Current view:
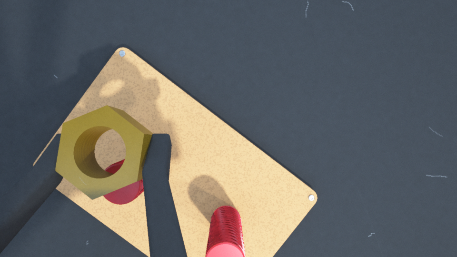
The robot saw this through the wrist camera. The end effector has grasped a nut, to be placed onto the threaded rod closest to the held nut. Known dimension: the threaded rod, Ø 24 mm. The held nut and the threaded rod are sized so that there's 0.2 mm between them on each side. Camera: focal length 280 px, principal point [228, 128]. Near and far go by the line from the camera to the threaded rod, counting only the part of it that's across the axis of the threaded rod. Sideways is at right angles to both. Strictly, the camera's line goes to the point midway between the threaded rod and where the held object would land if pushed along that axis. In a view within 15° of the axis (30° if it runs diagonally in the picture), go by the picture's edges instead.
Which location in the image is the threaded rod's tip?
[119, 184]

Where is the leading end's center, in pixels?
[117, 151]

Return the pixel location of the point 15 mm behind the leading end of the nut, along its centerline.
[104, 151]

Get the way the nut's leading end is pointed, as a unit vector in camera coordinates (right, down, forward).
[0.00, 0.05, 1.00]

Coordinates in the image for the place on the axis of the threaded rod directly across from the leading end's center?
[117, 186]

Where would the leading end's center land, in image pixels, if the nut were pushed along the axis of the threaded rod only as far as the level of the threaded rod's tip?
[119, 150]

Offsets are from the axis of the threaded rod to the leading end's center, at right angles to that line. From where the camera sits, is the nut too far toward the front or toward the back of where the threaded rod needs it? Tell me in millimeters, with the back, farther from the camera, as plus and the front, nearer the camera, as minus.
-9.0 mm

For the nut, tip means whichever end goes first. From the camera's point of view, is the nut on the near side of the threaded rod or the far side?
The near side.

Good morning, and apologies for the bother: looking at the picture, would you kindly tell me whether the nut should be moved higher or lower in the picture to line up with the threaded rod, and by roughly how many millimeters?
Lower, by 16.9 mm

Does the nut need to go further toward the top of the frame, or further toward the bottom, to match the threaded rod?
Further toward the bottom

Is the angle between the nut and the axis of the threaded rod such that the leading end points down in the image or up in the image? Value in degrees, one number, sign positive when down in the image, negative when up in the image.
6

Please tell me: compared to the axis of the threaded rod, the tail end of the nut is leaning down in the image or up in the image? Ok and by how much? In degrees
6 degrees up

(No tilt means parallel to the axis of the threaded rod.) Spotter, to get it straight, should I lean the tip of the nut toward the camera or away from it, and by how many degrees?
Toward the camera, 3°

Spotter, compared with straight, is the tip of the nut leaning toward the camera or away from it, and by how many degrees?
Away from the camera, 3°
